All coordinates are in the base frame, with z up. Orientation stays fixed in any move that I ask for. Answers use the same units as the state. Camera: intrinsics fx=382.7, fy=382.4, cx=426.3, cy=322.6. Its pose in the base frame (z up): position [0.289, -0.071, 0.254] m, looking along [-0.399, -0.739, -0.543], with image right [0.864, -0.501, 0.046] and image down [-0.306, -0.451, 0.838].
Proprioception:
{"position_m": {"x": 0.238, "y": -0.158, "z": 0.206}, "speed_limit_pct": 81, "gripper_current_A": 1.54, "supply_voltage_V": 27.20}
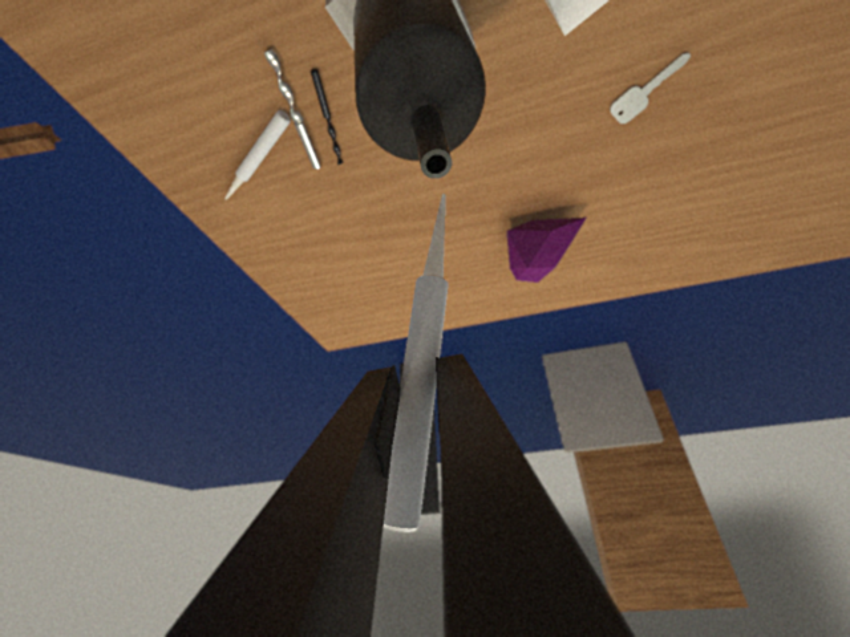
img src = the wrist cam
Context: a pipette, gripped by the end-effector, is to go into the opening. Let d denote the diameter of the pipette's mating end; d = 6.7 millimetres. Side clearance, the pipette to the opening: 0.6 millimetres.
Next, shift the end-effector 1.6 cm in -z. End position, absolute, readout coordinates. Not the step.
{"x": 0.238, "y": -0.158, "z": 0.190}

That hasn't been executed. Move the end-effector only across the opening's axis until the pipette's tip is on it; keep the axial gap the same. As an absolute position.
{"x": 0.238, "y": -0.158, "z": 0.206}
